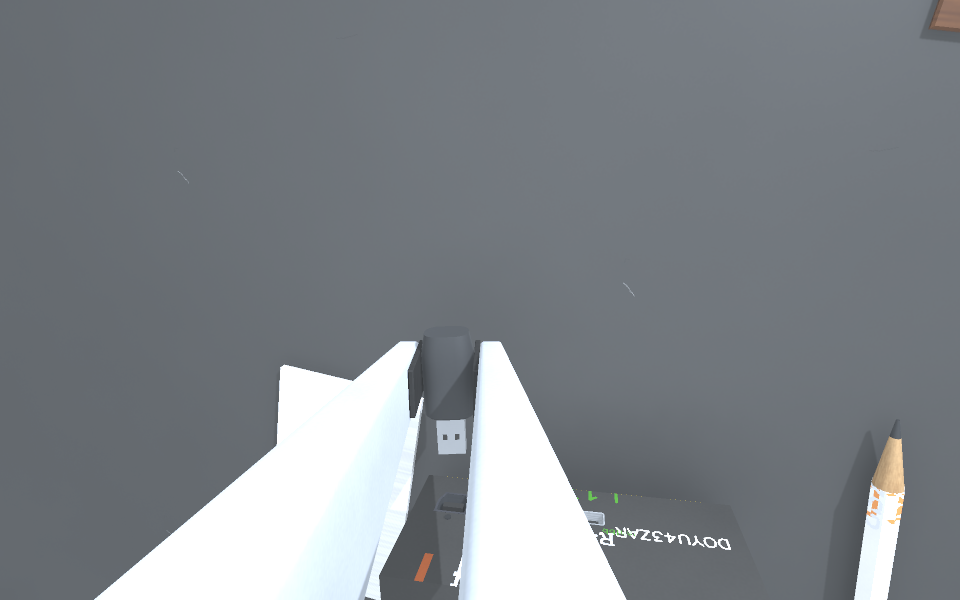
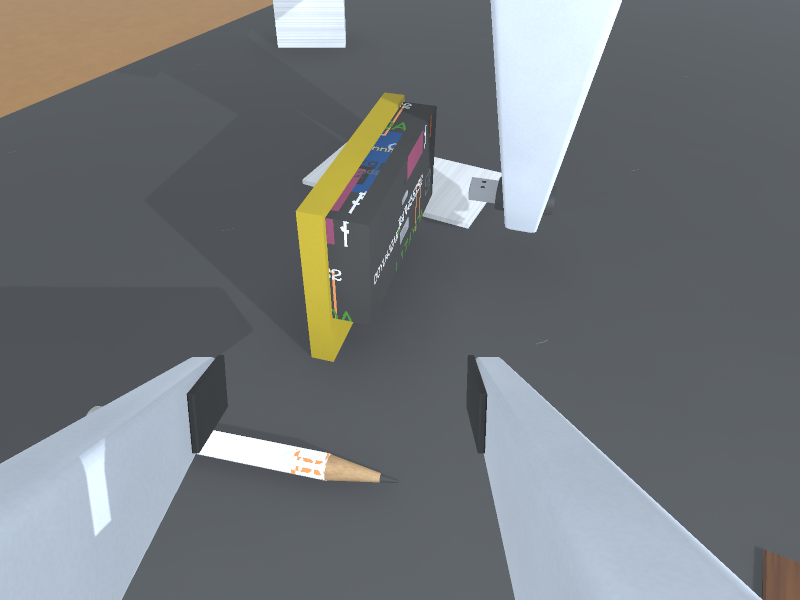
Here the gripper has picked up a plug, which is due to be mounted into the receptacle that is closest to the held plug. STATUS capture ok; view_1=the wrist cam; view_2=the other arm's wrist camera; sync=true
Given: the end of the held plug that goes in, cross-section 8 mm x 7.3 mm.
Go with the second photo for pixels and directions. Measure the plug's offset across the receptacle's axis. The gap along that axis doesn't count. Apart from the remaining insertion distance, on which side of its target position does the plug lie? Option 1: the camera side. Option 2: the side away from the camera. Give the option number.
1
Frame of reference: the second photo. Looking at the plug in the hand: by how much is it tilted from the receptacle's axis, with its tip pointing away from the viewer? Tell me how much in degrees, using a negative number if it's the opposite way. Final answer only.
-1
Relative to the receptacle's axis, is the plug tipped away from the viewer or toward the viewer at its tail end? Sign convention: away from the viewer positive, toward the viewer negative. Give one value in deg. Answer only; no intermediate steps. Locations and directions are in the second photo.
1
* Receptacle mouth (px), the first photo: [453, 502]
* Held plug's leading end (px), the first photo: [453, 447]
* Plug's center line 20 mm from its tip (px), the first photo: [449, 386]
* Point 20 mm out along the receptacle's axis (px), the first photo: [451, 445]
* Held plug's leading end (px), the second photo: [470, 189]
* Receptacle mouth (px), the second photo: [427, 182]
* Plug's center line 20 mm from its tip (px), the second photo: [515, 195]
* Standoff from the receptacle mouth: 19 mm
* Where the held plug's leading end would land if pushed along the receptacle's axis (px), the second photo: [427, 182]
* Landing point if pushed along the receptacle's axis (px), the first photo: [454, 503]
